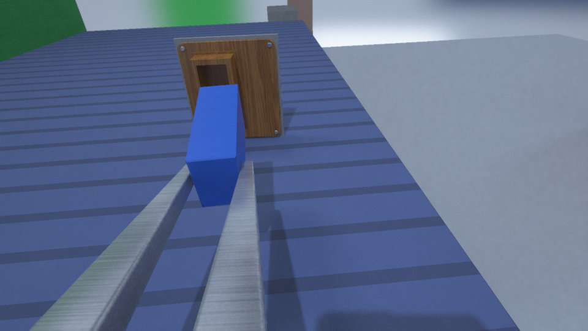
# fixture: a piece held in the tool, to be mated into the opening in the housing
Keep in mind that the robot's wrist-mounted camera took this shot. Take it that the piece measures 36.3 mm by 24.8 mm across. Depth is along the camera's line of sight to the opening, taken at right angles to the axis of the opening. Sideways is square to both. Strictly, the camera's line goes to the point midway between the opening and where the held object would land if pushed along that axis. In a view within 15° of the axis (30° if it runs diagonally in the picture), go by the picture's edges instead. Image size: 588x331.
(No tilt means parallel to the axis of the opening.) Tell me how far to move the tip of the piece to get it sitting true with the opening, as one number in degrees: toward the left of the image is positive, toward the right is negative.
-11°

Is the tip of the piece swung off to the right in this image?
No.

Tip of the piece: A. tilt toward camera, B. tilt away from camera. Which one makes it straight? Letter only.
B

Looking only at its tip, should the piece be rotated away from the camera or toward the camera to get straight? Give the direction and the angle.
Away from the camera, 6°

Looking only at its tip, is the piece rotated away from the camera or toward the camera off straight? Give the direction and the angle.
Toward the camera, 6°

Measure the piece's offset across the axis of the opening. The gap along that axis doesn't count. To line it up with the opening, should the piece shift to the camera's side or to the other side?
the other side

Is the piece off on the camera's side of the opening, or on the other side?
the camera's side

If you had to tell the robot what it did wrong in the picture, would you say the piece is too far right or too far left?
I'd say it's too far right.
